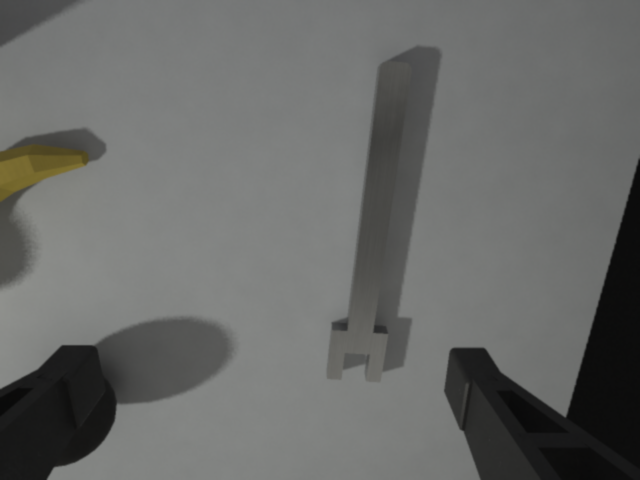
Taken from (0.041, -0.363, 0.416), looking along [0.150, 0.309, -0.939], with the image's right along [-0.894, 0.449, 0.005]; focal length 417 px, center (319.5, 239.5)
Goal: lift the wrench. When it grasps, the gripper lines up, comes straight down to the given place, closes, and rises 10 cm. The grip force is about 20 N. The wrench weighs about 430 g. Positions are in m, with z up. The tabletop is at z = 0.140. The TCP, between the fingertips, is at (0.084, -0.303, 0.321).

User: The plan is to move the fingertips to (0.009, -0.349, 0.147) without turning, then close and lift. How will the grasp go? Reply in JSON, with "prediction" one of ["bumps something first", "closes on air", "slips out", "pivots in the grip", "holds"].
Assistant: {"prediction": "pivots in the grip"}
